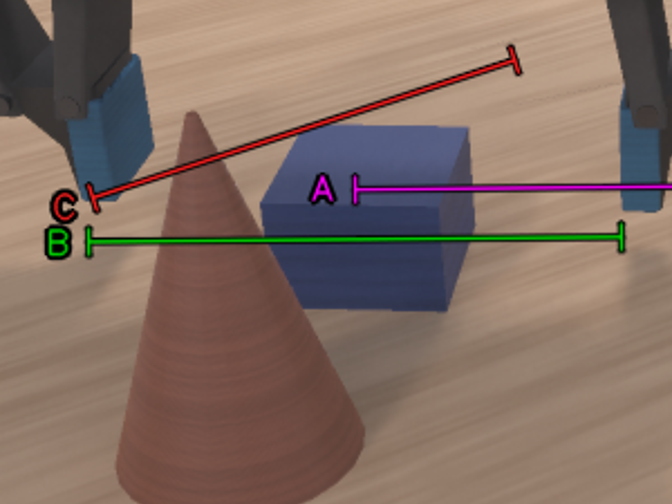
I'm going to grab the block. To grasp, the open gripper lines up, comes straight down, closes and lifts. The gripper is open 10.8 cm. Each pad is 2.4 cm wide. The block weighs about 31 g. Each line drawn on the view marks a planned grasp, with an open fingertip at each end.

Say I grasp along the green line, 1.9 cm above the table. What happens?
It's held firmly, and lifts cleanly.
